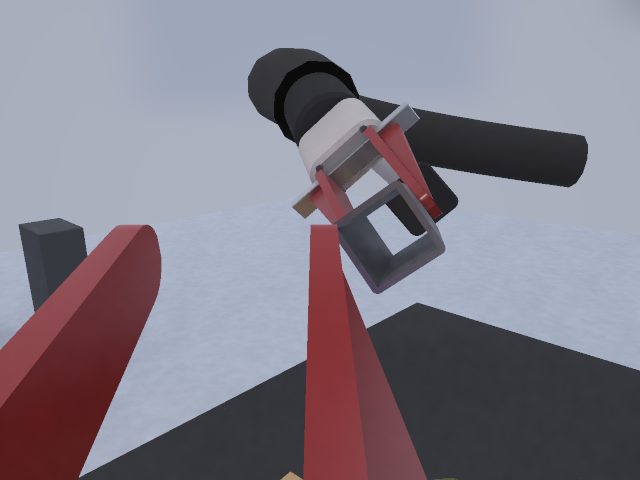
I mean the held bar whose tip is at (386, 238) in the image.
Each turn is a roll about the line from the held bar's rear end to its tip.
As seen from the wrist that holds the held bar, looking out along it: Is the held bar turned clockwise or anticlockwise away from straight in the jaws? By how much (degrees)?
5 degrees anticlockwise
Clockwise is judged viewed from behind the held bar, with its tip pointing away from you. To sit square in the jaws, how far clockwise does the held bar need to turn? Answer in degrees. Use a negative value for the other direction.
5
